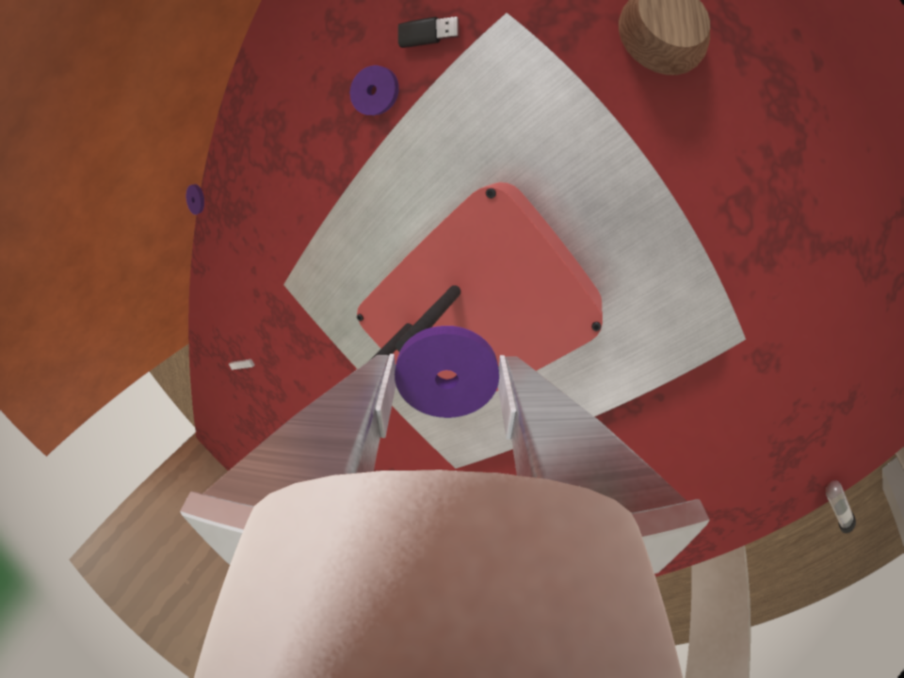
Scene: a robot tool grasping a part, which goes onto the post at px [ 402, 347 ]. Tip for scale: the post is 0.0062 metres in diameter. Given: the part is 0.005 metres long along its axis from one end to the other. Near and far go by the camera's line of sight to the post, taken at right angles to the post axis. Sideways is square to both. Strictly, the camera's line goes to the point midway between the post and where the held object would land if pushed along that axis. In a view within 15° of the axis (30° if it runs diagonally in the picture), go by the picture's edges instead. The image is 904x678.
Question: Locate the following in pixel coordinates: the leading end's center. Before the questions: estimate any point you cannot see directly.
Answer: (447, 369)
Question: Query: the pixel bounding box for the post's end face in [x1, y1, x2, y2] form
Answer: [395, 340, 410, 354]
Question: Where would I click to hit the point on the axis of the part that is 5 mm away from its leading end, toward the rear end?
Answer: (446, 379)
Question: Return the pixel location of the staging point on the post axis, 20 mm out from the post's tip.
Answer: (374, 379)
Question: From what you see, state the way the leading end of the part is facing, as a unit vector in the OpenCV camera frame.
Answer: [0.01, -0.51, 0.86]
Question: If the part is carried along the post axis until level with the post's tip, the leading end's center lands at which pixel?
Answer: (457, 353)
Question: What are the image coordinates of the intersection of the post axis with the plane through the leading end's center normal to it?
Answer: (389, 362)
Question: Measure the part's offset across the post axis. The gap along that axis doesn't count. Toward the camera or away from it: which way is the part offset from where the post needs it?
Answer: Toward
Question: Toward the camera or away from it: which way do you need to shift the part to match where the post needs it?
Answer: Away
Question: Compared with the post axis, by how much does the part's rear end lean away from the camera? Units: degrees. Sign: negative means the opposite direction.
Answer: -13
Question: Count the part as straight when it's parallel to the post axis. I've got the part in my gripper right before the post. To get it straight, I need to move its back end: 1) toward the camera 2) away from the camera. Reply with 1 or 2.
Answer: 2
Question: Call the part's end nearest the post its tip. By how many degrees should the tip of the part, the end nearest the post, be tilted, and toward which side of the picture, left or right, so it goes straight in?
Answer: 17° to the right
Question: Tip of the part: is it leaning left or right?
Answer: Left.
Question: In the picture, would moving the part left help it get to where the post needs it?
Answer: Yes
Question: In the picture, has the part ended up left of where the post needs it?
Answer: No
